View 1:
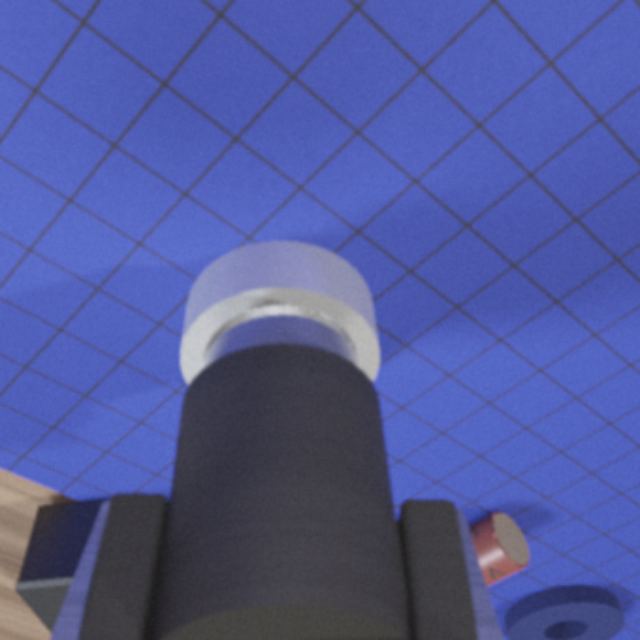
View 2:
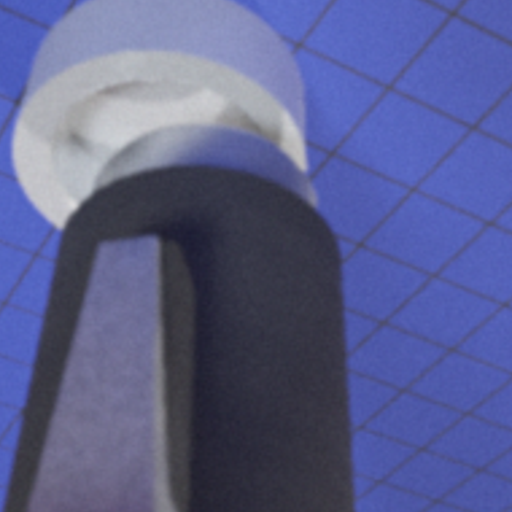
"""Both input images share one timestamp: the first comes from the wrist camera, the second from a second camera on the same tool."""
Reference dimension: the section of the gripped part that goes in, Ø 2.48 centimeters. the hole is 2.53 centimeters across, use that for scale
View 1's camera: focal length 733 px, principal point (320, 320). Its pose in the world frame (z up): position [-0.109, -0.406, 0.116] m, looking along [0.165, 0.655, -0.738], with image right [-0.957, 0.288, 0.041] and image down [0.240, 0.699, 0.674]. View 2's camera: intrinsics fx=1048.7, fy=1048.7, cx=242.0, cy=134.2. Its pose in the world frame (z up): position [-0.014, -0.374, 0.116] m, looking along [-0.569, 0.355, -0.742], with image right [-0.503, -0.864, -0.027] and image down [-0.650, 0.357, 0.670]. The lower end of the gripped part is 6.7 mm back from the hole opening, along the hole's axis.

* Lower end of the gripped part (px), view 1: (281, 369)
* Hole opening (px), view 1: (280, 363)
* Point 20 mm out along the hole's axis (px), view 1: (281, 459)
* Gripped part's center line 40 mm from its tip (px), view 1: (282, 613)
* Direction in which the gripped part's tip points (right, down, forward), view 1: [-0.04, -0.67, 0.74]
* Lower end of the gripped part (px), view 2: (204, 202)
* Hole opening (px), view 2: (159, 166)
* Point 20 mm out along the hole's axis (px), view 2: (142, 302)
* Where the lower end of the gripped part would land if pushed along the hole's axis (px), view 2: (207, 160)
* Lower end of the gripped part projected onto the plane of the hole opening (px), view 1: (281, 339)
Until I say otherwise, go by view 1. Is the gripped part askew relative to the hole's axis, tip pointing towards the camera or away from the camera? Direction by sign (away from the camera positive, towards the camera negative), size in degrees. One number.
0
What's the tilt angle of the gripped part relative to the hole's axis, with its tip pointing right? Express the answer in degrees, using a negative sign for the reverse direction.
0
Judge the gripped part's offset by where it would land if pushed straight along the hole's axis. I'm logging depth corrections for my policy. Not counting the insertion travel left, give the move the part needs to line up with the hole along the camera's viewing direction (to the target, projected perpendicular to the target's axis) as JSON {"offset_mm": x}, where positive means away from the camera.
{"offset_mm": 6}
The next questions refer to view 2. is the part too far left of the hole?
no
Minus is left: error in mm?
5 mm
